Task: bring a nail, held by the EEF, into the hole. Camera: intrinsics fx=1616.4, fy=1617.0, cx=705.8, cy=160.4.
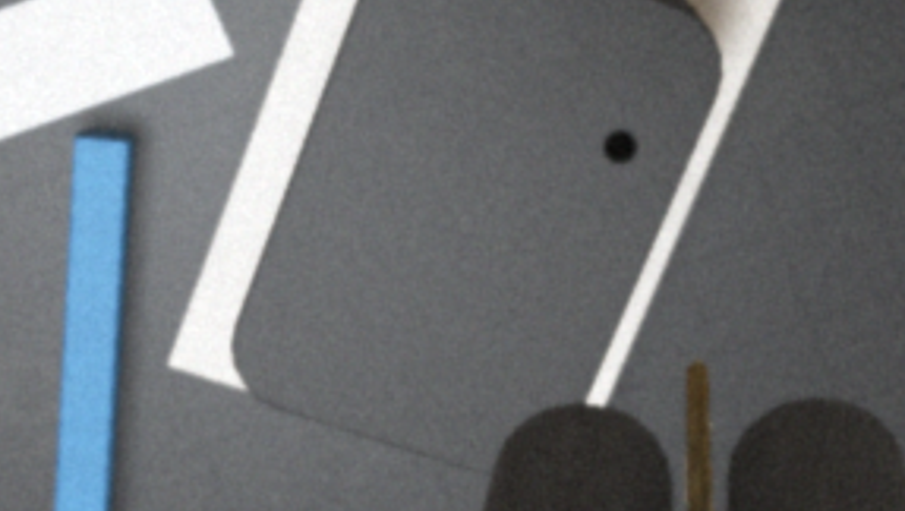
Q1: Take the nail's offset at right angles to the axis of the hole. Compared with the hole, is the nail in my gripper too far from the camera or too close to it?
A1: It's too close to the camera.

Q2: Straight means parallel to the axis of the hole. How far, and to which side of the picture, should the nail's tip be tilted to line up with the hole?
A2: 6.8° to the left

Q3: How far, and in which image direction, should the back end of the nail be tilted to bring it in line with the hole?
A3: 6.8° to the right

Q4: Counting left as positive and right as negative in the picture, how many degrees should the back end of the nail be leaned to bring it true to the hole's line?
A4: -6.8°

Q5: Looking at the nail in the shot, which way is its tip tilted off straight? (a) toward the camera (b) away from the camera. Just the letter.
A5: b

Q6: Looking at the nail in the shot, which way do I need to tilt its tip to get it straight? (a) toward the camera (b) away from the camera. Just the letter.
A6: a
